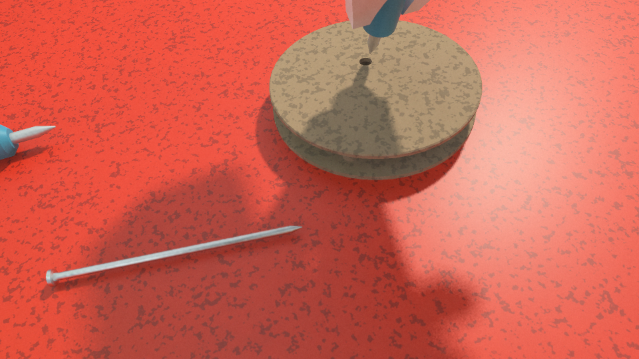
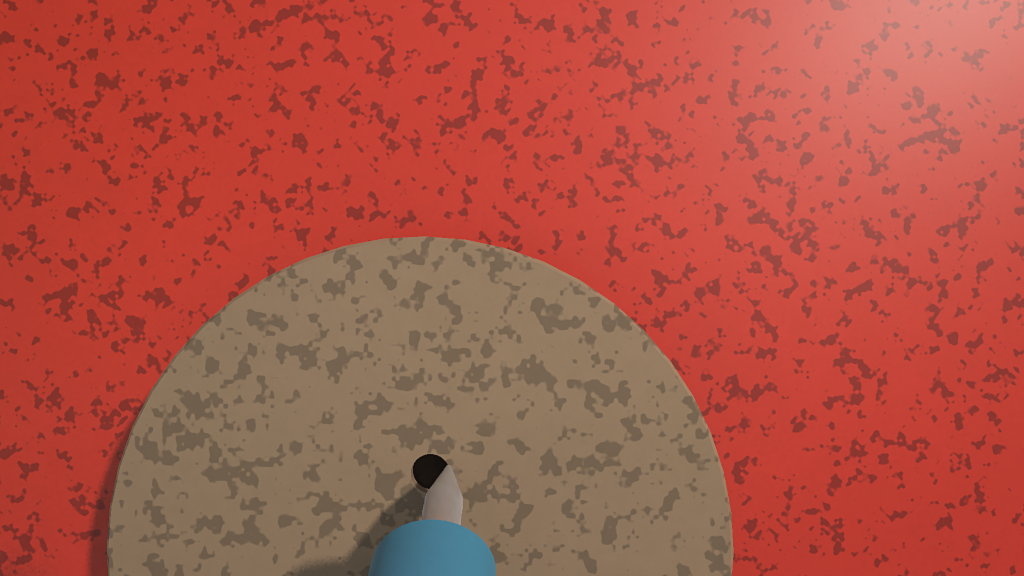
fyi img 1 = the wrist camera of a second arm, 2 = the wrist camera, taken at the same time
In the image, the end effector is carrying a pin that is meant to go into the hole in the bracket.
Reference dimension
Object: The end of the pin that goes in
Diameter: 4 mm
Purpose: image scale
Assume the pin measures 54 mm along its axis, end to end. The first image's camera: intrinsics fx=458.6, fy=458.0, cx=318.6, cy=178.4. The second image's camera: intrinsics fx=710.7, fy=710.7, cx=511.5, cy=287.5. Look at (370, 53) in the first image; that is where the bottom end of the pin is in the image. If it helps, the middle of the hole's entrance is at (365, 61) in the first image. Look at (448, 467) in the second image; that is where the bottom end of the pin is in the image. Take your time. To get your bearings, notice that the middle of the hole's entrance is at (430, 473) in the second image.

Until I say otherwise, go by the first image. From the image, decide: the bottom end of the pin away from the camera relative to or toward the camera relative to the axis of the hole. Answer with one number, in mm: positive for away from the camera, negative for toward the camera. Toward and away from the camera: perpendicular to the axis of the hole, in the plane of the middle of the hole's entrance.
2
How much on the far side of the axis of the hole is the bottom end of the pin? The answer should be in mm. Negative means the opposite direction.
2
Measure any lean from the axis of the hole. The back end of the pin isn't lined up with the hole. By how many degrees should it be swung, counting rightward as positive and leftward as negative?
-9°
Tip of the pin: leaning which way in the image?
Left
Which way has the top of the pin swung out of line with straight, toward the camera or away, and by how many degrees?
Toward the camera, 19°
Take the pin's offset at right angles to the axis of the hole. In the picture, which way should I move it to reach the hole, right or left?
left
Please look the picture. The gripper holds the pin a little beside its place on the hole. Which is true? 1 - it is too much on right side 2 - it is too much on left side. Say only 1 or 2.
1
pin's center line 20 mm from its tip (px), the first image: (381, 15)
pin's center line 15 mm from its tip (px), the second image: (435, 561)
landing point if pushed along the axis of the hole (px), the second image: (450, 462)
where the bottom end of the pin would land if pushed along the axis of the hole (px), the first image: (369, 57)
